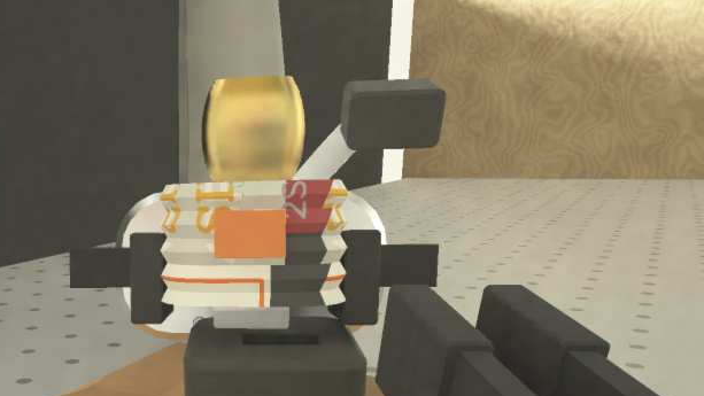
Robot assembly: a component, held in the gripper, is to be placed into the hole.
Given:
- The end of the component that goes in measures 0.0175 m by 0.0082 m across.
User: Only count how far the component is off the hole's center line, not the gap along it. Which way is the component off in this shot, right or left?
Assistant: It's off to the left.
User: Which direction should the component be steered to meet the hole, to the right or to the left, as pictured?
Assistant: It should be steered to the right.
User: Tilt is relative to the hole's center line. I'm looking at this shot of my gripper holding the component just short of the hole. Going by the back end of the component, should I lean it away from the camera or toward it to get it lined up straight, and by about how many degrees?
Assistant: Toward the camera, 5.8°
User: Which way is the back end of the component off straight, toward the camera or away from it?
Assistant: Away from the camera, by 5.8°.
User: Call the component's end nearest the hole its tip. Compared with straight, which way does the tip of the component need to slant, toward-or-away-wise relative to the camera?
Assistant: Away from the camera
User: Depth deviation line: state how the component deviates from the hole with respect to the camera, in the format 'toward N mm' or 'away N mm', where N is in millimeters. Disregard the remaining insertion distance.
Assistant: toward 2.5 mm
